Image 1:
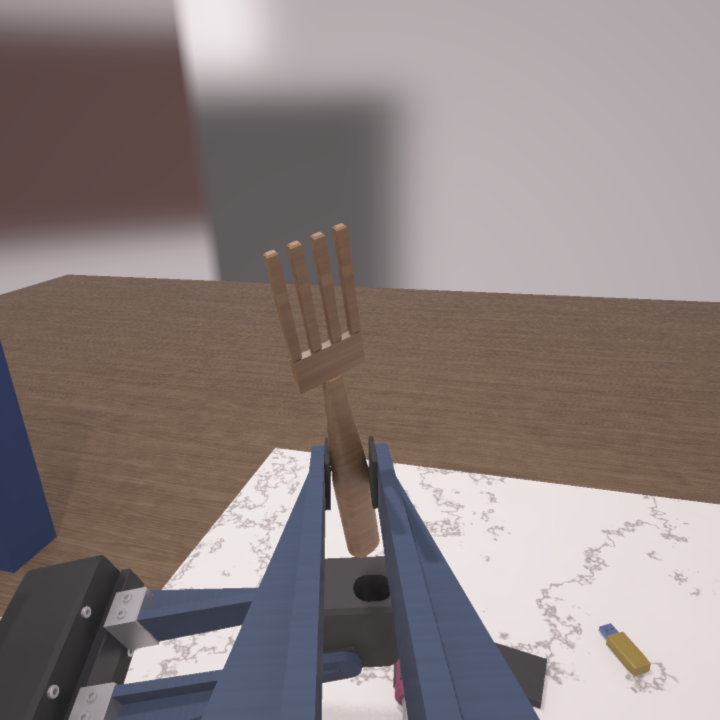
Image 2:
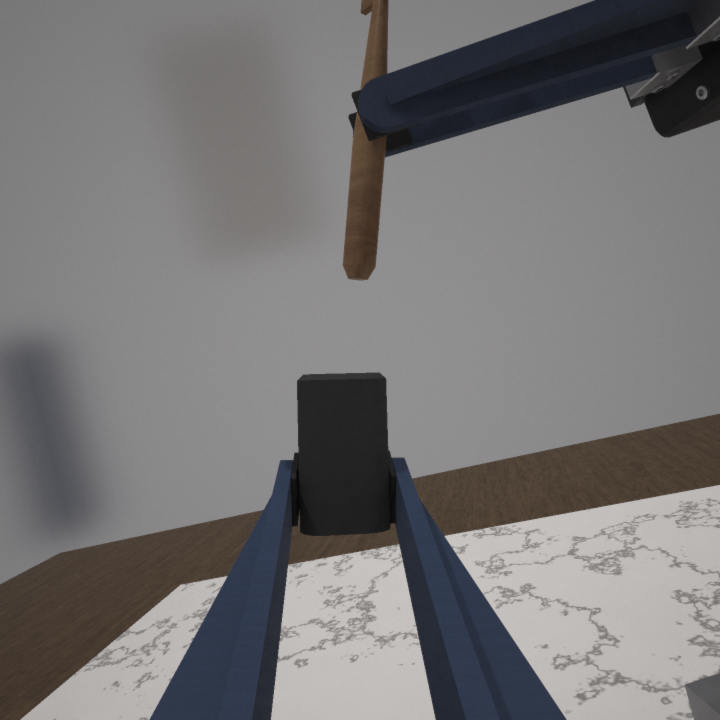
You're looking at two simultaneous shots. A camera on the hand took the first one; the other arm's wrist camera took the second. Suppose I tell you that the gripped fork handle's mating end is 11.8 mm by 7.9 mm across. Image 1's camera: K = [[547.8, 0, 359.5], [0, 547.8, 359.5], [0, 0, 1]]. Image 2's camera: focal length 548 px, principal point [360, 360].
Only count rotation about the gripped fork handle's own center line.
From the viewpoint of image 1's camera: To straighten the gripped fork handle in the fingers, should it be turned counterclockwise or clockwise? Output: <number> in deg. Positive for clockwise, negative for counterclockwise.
29.4
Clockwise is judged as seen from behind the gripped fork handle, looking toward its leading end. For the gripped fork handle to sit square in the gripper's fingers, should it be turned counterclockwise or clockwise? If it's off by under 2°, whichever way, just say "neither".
clockwise
